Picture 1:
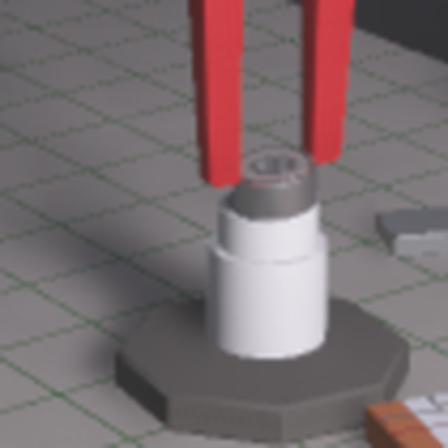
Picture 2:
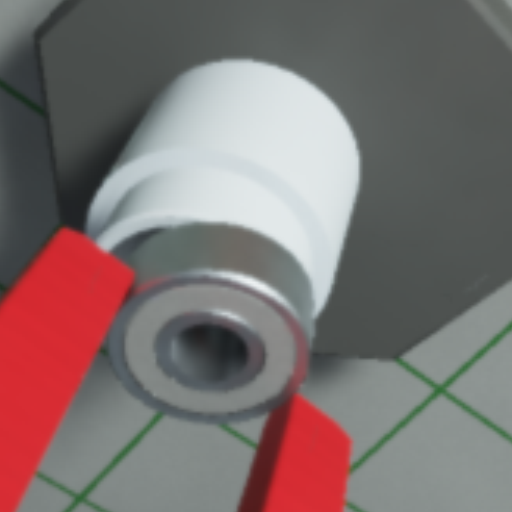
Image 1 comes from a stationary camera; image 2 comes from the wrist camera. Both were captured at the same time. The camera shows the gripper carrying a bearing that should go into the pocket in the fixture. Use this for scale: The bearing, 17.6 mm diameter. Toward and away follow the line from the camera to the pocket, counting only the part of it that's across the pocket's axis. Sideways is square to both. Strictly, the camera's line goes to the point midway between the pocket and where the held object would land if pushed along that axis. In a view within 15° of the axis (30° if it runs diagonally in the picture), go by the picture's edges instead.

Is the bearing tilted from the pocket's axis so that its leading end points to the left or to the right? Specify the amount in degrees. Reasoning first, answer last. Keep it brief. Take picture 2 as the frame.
Leading end at (218,299)
10 mm back along its center line: (207,369)
If it were straight, that would be at (192,364)
The difference has a component of 15.6 px to the right
At about 11.96 px/mm, that's 15.6 / 11.96 = 1.3 mm
Its tail end leans asin(1.3 / 10) = 7° that way, so its leading end points to the left
Answer: Left, 7 deg
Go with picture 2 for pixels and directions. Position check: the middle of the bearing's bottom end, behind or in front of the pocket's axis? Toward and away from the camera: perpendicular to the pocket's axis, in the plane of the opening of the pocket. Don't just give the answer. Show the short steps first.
Picture 2: leading end at (218,299), pocket at (189,305)
Picture 1: leading end at (276,199), pocket at (268,202)
Let g be the gap along the axis, d the offset away from picture 2's camera, and s the offset to the right in picture 2
s ≈ 2.2 mm
In picture 2 it looks -1.5 mm out along the axis: 0.61 g + 0.79 d - 0.01 s = -1.5
In picture 1 it looks 0.7 mm out along the axis: 0.93 g + 0.22 d - 0.3 s = 0.7
Solving: g = 2.3 mm, d = -3.7 mm
Answer: In front
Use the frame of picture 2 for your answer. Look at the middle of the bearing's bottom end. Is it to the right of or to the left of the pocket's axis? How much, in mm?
Right, 2.2 mm
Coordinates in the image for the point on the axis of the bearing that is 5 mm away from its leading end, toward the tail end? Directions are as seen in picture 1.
(274,177)
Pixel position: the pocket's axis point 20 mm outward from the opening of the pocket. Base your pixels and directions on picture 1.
(269,110)
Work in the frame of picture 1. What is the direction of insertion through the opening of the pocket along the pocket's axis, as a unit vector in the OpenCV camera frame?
[-0.01, 0.91, 0.42]
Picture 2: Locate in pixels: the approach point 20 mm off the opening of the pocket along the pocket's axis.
(130,443)
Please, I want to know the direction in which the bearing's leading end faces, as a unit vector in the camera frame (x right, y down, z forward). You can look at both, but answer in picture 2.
[-0.12, -0.62, 0.78]
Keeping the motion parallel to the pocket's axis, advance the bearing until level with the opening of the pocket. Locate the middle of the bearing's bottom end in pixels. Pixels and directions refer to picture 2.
(223,286)
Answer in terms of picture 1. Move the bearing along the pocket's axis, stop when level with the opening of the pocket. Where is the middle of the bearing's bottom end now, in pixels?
(275,209)
